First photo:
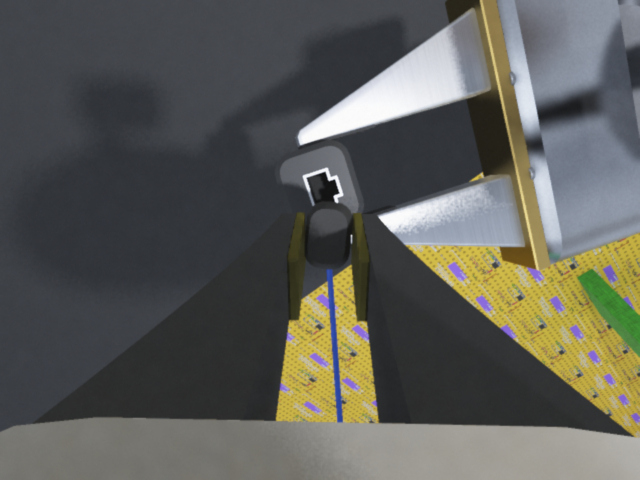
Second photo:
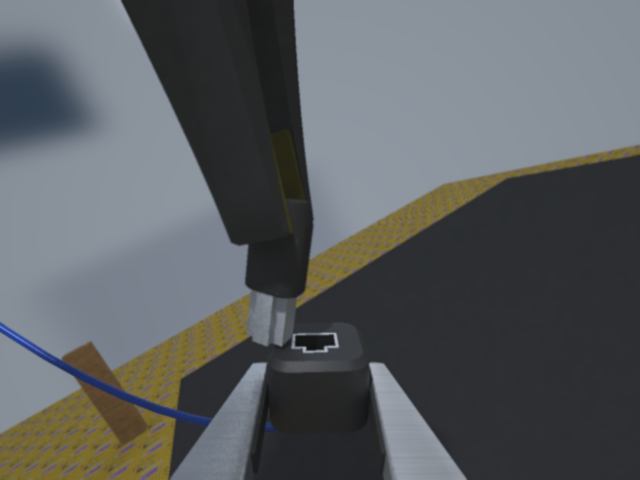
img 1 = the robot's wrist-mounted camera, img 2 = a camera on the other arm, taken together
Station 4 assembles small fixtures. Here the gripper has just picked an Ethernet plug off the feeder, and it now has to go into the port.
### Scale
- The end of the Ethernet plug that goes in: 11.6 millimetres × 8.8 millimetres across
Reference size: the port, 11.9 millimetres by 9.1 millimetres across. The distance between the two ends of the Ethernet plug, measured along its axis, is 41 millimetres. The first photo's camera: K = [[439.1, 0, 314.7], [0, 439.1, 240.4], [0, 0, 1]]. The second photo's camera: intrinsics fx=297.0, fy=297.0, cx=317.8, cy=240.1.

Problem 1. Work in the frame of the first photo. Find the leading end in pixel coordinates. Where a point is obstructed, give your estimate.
[332, 230]

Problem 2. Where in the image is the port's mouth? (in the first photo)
[321, 191]

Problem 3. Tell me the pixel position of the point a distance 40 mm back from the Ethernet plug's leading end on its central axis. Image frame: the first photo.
[327, 236]

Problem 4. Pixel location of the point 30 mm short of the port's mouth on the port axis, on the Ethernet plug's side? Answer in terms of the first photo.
[318, 200]

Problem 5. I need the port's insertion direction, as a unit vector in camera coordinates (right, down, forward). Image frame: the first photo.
[0.04, -0.19, 0.98]

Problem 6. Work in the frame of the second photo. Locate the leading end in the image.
[269, 335]

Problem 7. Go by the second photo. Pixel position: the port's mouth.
[314, 340]

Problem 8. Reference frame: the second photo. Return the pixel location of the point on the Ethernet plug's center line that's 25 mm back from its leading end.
[278, 254]

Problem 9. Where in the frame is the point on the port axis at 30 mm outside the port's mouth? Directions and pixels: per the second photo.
[313, 241]

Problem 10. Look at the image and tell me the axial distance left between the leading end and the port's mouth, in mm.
2 mm

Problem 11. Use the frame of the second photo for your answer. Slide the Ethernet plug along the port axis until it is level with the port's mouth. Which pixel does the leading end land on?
[270, 340]

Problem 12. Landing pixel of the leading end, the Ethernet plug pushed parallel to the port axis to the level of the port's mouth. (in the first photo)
[332, 229]

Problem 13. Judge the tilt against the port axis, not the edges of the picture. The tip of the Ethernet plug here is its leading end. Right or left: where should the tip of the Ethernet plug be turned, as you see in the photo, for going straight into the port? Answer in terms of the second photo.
right

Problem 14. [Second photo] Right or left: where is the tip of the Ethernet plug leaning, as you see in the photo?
left

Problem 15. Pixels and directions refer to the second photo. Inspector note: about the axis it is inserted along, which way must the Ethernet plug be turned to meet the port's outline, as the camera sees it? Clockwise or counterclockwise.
counterclockwise

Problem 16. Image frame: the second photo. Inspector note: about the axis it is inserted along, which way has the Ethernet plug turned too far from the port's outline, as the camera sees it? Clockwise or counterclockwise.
clockwise

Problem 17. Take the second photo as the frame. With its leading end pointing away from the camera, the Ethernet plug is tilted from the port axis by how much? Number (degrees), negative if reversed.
1

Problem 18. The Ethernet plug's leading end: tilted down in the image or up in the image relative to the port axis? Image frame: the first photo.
Down

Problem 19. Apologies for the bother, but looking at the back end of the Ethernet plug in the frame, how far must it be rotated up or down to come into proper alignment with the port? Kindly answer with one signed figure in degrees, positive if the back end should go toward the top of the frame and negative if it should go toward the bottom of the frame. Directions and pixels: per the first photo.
-8°
